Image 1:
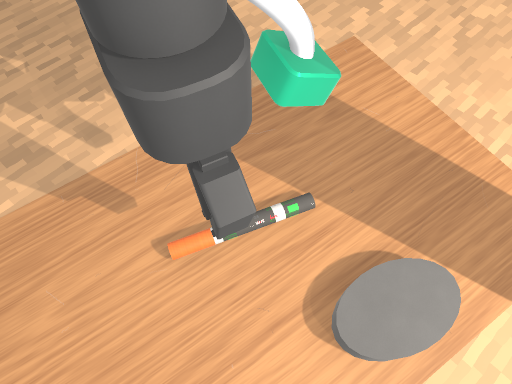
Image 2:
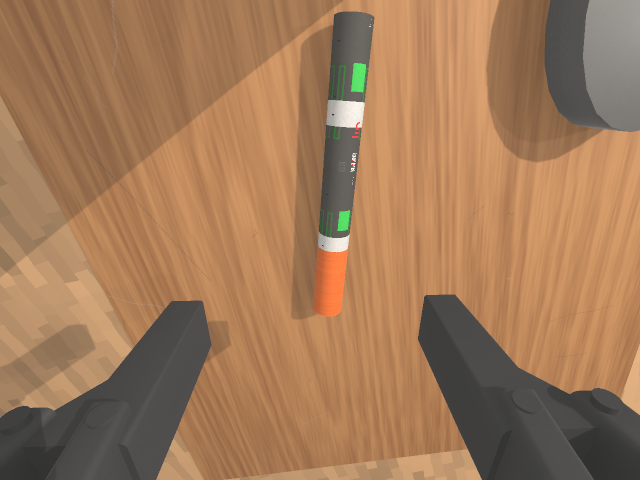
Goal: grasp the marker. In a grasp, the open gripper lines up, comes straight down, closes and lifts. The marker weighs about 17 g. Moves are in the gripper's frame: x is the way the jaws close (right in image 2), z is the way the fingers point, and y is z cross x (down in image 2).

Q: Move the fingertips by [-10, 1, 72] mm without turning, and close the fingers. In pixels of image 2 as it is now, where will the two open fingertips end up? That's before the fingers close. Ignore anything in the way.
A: [230, 235] and [357, 232]

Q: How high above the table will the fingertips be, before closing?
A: 6 mm

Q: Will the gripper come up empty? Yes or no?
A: No

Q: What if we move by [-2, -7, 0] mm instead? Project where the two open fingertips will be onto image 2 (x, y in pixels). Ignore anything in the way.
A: [196, 305] and [416, 300]
